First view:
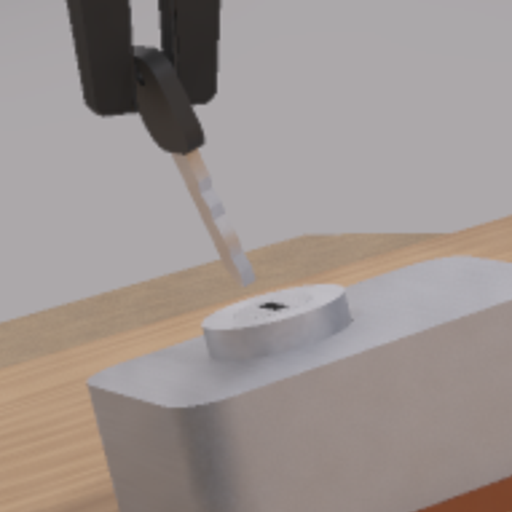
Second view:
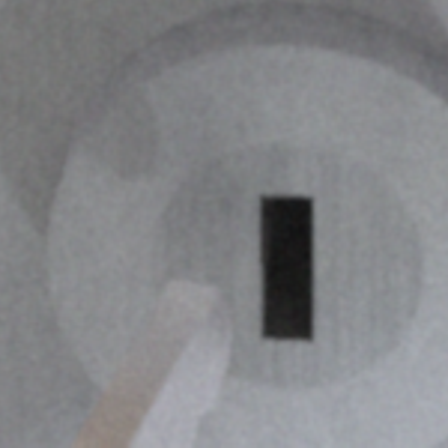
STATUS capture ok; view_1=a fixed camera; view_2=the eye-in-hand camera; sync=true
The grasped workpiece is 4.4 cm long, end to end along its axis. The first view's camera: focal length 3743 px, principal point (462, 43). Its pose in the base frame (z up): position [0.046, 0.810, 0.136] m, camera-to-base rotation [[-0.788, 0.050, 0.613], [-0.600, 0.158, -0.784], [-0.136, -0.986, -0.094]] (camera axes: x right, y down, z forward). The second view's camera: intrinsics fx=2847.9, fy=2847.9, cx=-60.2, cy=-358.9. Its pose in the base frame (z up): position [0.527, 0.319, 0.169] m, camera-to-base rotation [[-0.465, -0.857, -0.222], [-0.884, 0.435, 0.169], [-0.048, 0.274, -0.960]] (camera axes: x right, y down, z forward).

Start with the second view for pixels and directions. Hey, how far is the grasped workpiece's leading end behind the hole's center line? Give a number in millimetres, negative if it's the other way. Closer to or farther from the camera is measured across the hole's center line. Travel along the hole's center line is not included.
0.9

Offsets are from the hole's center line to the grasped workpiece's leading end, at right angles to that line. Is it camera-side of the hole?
No.

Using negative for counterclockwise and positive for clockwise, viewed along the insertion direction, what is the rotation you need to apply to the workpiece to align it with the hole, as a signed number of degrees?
-3°

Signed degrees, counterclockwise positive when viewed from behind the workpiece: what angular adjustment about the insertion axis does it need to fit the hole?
+3
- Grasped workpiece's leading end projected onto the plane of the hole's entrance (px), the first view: (255, 313)
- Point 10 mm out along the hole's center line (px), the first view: (258, 249)
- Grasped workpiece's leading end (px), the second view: (209, 326)
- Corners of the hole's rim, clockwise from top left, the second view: (260, 194), (313, 196), (313, 341), (261, 338)
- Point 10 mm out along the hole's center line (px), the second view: (279, 369)
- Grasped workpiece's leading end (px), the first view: (247, 283)
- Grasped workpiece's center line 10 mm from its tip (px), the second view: (151, 429)
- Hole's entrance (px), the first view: (273, 306)
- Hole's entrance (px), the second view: (287, 268)
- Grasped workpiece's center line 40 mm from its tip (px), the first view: (146, 71)
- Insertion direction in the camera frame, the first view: [0.23, 0.96, 0.14]

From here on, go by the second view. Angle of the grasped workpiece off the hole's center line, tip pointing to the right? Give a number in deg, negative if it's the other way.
12
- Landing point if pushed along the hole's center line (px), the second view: (216, 274)
